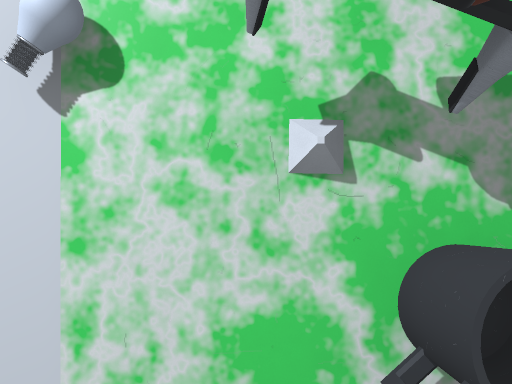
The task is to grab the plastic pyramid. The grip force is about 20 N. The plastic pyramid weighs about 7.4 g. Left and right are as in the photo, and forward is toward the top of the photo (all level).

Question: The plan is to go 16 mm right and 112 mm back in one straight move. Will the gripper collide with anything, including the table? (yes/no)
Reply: yes
